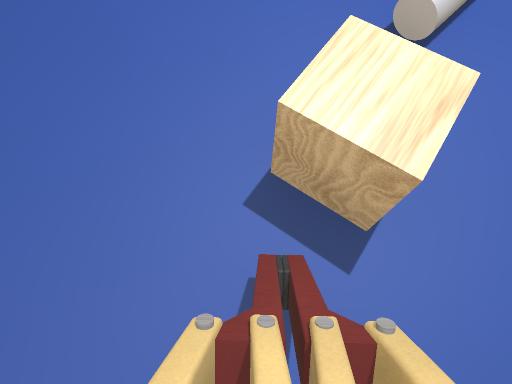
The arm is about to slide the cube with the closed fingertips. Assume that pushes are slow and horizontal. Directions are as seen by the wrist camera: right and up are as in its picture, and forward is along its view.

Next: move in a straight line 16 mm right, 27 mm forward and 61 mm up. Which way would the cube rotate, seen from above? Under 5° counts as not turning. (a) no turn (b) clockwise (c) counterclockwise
b
